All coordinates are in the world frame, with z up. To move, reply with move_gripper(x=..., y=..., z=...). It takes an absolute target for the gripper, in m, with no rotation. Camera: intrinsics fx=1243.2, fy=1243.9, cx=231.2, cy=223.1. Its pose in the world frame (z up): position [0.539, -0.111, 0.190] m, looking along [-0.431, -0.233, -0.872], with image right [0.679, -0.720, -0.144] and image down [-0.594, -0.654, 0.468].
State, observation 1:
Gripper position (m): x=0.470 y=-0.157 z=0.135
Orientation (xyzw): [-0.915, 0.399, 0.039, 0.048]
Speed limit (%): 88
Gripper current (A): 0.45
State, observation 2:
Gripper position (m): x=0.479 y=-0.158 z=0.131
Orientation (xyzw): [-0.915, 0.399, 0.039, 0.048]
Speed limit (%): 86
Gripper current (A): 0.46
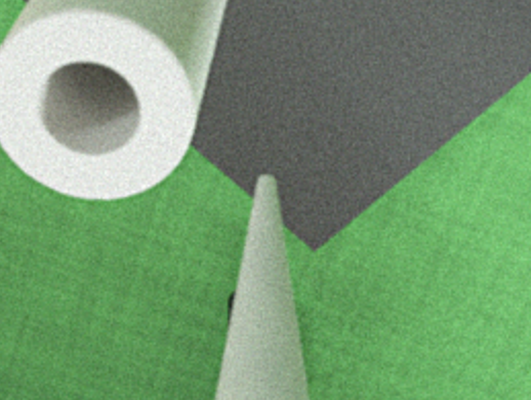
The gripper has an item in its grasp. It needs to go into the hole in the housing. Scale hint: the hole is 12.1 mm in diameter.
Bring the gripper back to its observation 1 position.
move_gripper(x=0.470, y=-0.157, z=0.135)
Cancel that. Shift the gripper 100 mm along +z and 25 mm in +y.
move_gripper(x=0.479, y=-0.133, z=0.231)
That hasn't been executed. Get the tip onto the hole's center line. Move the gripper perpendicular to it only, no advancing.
move_gripper(x=0.470, y=-0.139, z=0.132)
